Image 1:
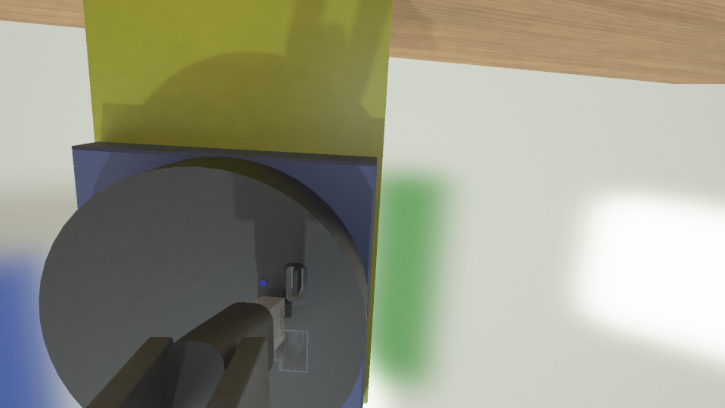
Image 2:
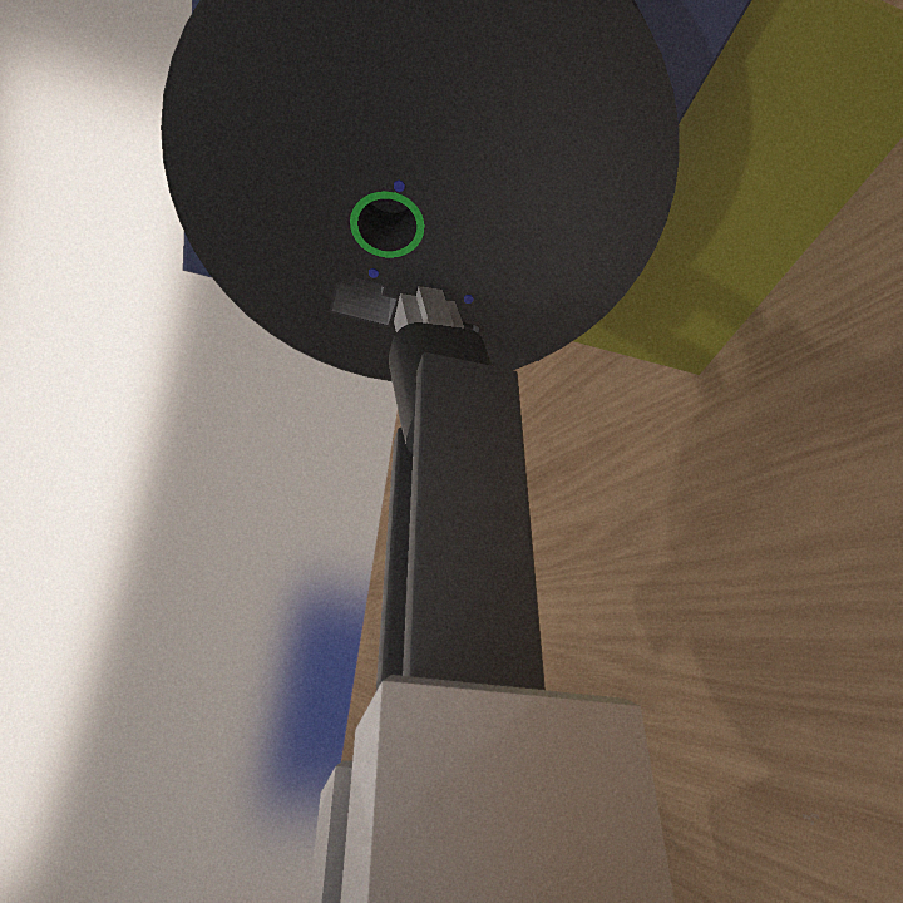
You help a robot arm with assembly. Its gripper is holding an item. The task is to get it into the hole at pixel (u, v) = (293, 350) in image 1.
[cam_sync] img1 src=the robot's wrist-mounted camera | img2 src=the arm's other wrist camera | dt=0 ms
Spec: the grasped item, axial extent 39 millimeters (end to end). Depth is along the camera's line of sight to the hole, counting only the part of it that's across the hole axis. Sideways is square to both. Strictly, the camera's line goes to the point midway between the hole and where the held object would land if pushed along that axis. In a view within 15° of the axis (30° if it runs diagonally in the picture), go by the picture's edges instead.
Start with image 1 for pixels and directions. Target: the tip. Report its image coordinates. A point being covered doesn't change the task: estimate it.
(273, 317)

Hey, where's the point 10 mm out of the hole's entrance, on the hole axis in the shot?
(287, 371)

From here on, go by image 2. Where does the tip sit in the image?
(424, 310)

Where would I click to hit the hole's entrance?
(364, 305)

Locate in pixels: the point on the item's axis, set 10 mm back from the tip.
(431, 337)

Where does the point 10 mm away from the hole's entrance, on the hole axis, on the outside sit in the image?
(360, 336)

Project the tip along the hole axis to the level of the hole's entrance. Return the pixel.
(424, 300)

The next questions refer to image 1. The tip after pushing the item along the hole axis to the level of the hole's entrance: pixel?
(276, 311)

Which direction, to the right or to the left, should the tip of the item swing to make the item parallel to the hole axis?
left

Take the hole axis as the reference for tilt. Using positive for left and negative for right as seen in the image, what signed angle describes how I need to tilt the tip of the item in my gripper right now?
12°

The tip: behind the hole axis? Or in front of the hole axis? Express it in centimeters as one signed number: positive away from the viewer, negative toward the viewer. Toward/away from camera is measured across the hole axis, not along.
-1.0

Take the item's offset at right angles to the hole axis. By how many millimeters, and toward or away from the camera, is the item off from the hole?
10 mm toward the camera.

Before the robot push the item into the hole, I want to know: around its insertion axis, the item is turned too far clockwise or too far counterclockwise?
Too far counterclockwise

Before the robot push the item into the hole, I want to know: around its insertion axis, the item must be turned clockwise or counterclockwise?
Clockwise

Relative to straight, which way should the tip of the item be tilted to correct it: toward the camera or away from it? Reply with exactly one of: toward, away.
toward

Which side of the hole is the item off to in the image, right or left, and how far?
Left, 9 mm

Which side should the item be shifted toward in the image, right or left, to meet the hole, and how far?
Right, 9 mm

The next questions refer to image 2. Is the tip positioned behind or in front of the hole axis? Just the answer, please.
in front

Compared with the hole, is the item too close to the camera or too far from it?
Too close
